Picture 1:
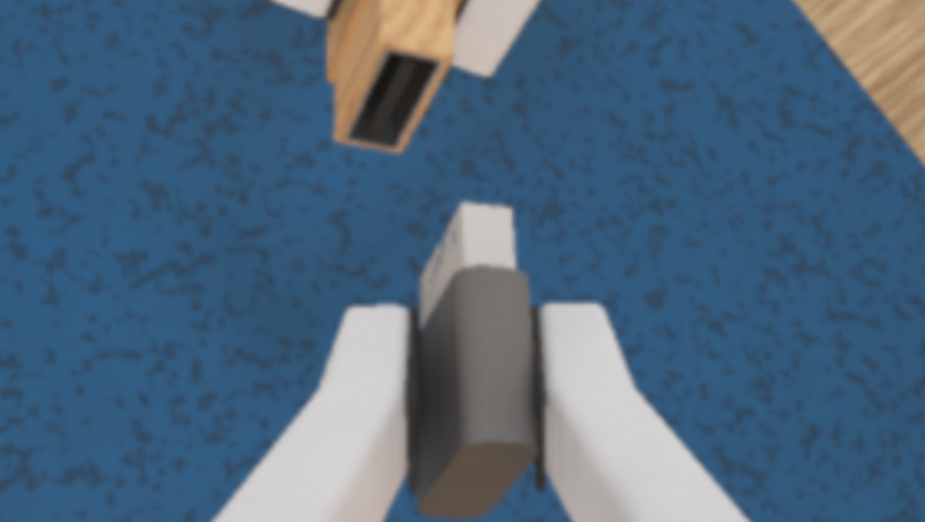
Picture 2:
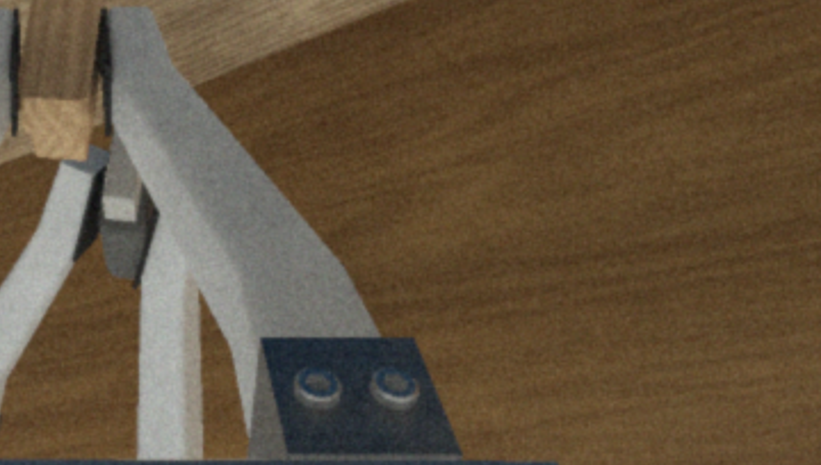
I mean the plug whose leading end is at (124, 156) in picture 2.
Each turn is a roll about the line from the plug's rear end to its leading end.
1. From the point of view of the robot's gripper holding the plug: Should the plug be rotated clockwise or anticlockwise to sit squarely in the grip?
anticlockwise
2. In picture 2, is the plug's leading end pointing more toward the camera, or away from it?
toward
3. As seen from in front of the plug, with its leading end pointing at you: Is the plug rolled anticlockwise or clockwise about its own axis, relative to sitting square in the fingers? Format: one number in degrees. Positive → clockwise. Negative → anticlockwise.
-17
